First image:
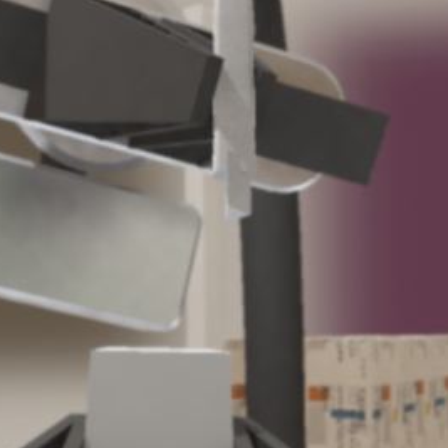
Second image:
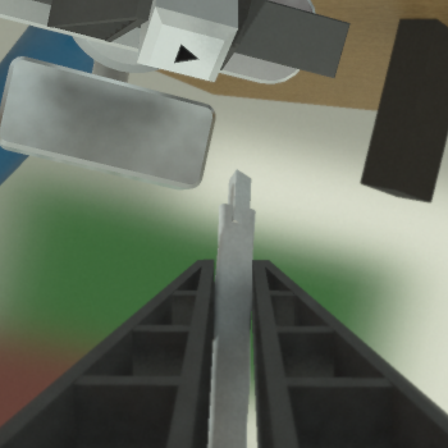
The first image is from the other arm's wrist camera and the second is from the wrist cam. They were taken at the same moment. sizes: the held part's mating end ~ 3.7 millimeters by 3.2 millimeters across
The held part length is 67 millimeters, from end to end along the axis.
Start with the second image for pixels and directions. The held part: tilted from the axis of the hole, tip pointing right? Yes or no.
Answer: yes

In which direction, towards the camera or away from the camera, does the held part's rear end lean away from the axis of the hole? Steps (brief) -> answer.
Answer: Tip at (238, 175)
30 mm back along its center line: (230, 353)
If it were straight, that would be at (239, 341)
The difference has a component of 14.7 px away from the camera
At about 3.4 px/mm, that's 14.7 / 3.4 = 4.3 mm
Its rear end leans asin(4.3 / 30) = 8° that way, so its tip points towards the camera
Answer: away
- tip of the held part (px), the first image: (234, 214)
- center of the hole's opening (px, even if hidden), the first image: (159, 371)
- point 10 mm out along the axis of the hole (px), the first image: (161, 304)
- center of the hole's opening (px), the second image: (184, 55)
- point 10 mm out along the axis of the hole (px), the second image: (182, 94)
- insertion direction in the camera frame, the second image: [0.02, -0.80, 0.60]
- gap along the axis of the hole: 27.9 mm
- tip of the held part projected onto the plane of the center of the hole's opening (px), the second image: (238, 57)
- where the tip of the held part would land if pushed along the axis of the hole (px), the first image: (240, 386)
